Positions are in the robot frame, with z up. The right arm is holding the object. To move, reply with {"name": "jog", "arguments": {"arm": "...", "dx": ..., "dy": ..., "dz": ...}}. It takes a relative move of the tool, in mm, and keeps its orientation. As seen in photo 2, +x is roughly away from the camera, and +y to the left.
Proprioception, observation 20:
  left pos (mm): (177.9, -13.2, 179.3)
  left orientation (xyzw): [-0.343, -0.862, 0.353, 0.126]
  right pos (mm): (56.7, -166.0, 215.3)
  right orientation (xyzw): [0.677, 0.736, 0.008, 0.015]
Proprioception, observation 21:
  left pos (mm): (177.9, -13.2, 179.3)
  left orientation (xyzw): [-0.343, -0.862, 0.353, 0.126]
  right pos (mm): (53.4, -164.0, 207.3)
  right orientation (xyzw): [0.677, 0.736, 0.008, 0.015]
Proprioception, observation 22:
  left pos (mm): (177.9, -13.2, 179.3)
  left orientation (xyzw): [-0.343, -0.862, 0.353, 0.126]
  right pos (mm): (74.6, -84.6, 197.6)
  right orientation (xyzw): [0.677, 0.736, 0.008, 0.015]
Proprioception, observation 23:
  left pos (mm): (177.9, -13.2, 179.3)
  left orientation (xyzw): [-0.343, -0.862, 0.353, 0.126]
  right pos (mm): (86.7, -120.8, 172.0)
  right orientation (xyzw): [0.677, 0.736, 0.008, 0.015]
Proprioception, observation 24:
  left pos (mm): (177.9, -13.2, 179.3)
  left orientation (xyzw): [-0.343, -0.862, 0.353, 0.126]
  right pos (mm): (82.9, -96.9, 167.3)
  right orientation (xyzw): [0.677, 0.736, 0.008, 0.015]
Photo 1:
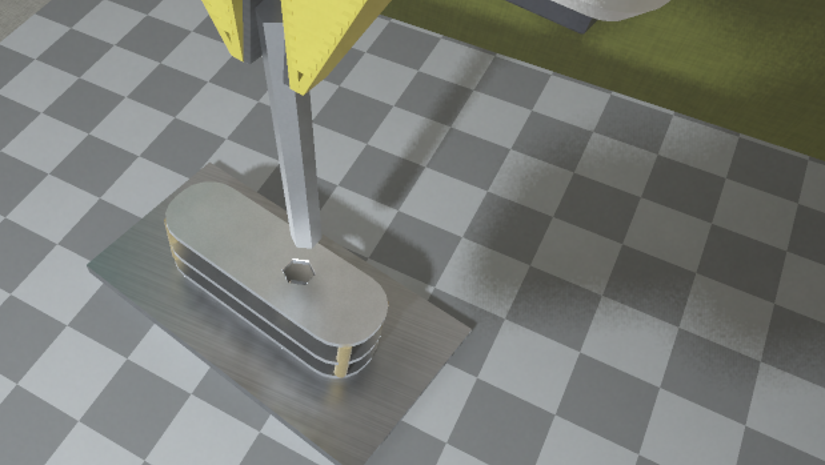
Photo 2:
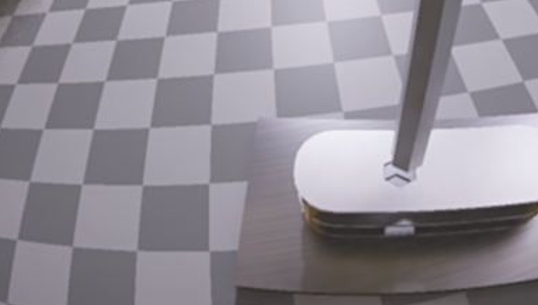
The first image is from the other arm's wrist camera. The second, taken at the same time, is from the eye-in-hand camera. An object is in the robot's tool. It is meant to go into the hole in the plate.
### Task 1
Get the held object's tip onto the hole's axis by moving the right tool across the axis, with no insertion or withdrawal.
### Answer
{"name": "jog", "arguments": {"arm": "right", "dx": 3.9, "dy": 0.8, "dz": 0.0}}
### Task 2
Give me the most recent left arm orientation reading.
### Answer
[-0.343, -0.862, 0.353, 0.126]
